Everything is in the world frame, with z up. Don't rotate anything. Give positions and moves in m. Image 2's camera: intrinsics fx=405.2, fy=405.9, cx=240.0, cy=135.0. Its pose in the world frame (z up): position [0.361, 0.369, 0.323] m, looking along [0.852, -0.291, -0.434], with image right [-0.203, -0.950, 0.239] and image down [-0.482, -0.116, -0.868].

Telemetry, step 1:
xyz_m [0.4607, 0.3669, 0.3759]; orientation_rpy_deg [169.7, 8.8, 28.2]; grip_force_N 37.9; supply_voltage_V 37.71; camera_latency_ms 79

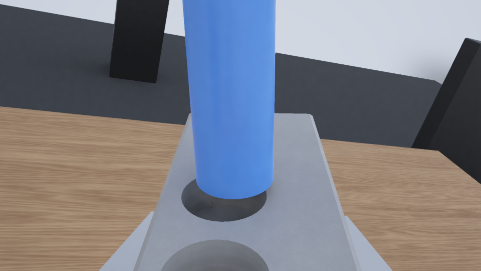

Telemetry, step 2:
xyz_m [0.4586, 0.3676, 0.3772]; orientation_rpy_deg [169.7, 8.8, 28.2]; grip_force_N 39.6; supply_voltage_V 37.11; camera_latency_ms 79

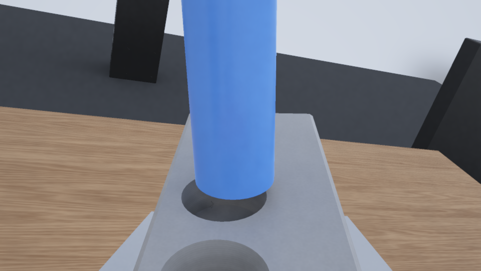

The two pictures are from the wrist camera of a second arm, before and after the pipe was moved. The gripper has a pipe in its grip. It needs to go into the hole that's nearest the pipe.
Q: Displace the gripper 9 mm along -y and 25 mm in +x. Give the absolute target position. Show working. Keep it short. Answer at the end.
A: Now at [0.4586, 0.3676, 0.3772]
Move by [0.0250, -0.0090, 0.0000]
x: 0.4586 + 0.0250 = 0.4836
y: 0.3676 - 0.0090 = 0.3586
z: 0.3772 + 0.0000 = 0.3772
Answer: [0.4836, 0.3586, 0.3772]

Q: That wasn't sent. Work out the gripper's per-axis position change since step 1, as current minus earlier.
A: [-0.0021, 0.0007, 0.0013]

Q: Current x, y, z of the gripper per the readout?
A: [0.4586, 0.3676, 0.3772]
